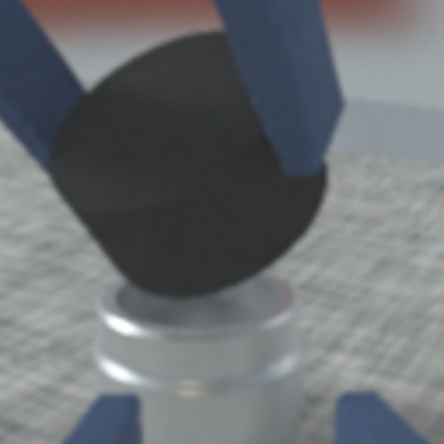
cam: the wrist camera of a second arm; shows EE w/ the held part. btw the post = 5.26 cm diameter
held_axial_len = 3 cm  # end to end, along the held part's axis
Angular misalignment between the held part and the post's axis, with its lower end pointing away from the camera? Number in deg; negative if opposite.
28.3
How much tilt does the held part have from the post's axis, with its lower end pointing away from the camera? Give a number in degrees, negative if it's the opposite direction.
28.3
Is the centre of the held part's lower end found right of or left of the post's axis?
right
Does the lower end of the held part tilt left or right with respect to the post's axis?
right
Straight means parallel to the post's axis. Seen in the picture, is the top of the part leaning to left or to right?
left
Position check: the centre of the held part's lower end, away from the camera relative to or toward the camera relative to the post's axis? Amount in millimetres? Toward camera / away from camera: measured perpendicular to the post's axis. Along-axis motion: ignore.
Unclear from this view: somewhere between 5 mm toward and 5 mm away. A closer look or another angle would help.
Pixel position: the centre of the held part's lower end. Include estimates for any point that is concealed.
(214, 202)
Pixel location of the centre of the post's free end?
(197, 294)
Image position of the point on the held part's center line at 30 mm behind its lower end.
(162, 113)
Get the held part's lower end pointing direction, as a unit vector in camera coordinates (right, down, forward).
[0.40, 0.59, 0.70]
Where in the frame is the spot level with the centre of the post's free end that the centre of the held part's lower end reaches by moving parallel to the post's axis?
(216, 298)
